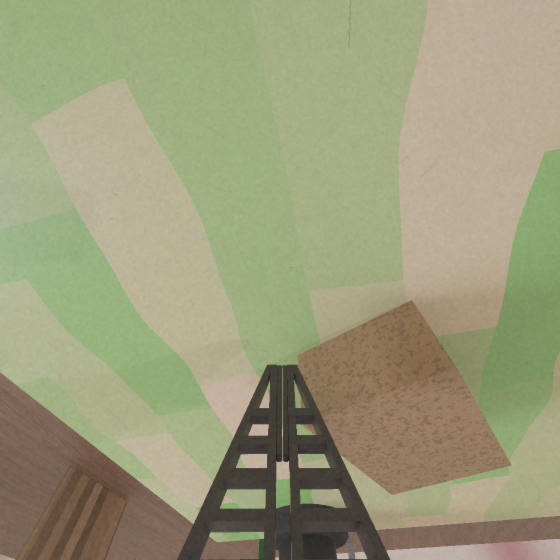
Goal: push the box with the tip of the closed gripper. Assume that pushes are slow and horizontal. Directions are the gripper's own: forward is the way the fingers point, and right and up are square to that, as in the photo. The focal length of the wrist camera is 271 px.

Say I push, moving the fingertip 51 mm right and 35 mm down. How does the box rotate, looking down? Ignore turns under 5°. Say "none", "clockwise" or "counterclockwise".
none

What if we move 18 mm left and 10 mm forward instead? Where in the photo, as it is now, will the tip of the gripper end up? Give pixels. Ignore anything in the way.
(243, 351)

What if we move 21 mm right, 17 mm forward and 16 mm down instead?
(322, 361)

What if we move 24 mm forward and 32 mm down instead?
(282, 370)

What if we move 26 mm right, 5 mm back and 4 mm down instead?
(342, 384)

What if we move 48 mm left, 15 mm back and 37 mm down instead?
(180, 445)

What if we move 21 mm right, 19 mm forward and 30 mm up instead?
(329, 286)
